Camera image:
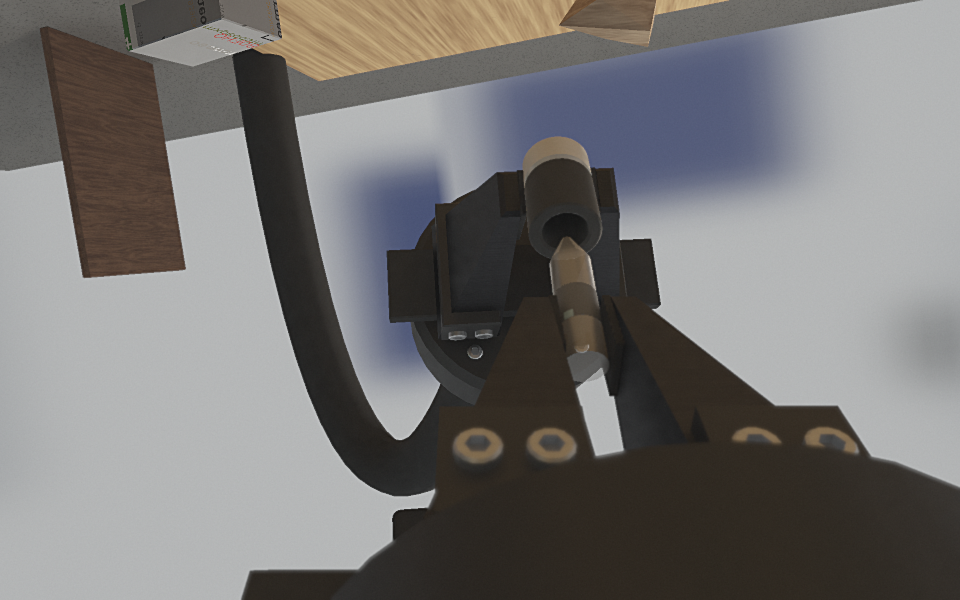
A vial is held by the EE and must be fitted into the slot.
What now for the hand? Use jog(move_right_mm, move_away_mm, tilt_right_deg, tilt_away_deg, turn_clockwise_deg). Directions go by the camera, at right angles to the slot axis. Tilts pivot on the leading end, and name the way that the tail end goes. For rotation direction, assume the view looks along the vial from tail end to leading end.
jog(0.0, 0.0, 0, 0, 0)

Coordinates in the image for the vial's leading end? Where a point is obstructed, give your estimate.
[566, 240]

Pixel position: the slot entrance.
[565, 233]

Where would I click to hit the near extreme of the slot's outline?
[562, 215]

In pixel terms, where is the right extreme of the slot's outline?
[588, 229]

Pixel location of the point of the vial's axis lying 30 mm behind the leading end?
[582, 346]

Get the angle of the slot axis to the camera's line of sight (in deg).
39°

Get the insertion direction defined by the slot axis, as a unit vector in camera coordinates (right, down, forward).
[-0.01, -0.70, 0.71]

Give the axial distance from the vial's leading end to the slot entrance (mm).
2 mm

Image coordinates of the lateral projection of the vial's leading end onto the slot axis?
[566, 240]

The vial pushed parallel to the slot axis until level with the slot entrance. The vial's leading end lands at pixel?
[565, 233]

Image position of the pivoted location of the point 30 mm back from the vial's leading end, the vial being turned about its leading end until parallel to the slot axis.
[582, 346]
